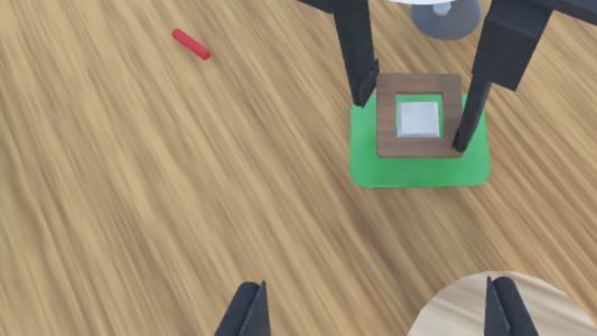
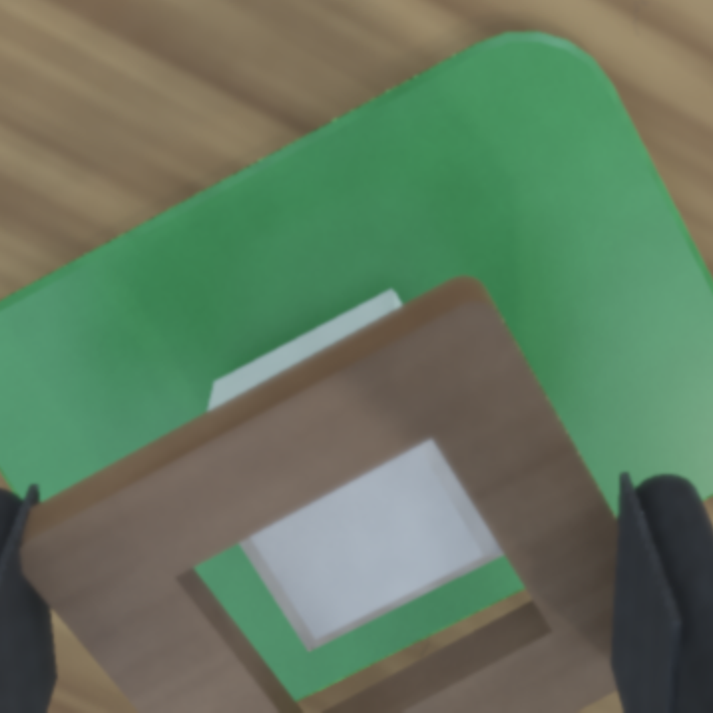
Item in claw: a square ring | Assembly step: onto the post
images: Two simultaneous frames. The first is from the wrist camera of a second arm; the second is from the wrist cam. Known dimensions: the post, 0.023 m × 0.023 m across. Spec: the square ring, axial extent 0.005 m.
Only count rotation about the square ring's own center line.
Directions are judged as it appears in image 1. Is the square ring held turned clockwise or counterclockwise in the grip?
counterclockwise
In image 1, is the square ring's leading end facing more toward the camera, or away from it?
away
